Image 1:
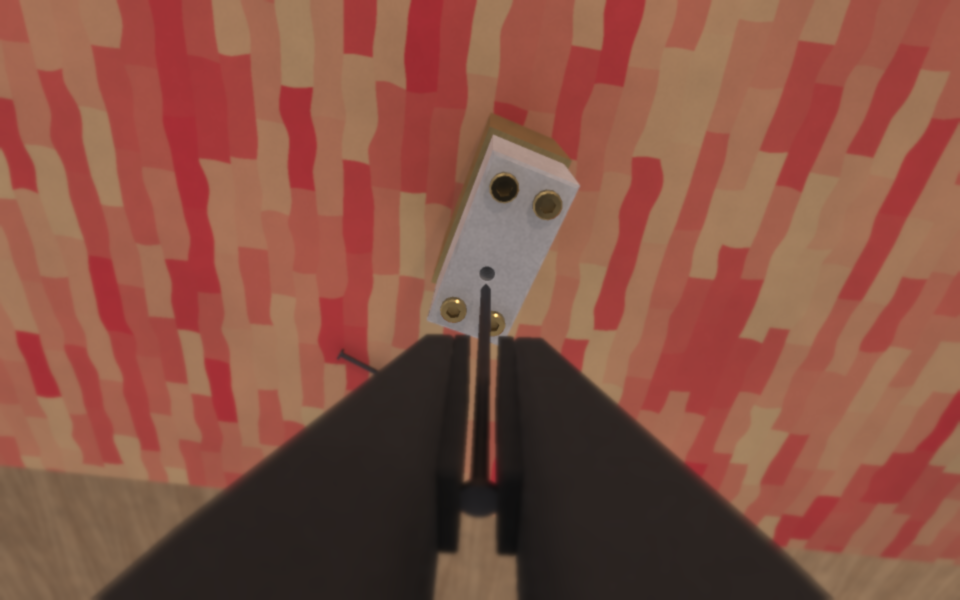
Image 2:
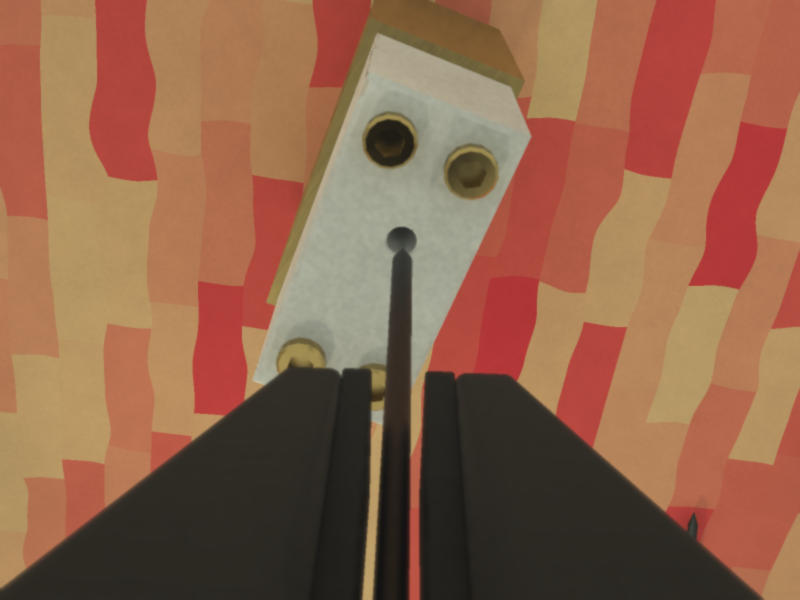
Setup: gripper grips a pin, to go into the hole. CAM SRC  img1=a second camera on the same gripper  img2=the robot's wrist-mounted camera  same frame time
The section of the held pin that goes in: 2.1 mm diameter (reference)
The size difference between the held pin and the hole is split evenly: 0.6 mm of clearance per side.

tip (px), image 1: (486, 284)
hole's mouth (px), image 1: (487, 274)
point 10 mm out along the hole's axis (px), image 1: (486, 294)
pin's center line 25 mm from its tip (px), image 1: (483, 349)
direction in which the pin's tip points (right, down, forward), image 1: [0.03, -0.44, 0.90]
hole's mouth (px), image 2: (401, 241)
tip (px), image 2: (402, 249)
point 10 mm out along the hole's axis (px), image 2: (400, 279)
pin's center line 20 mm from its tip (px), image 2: (399, 341)
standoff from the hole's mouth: 3.7 mm
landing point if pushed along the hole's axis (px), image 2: (403, 236)
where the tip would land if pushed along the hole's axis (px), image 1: (486, 276)

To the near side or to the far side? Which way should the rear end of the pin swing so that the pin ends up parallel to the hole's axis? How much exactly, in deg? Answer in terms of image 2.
0.4° to the near side

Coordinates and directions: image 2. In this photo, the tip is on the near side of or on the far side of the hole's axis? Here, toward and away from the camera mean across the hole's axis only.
near side

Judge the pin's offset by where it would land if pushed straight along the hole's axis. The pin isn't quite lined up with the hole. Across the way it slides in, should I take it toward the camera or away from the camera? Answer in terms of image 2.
away
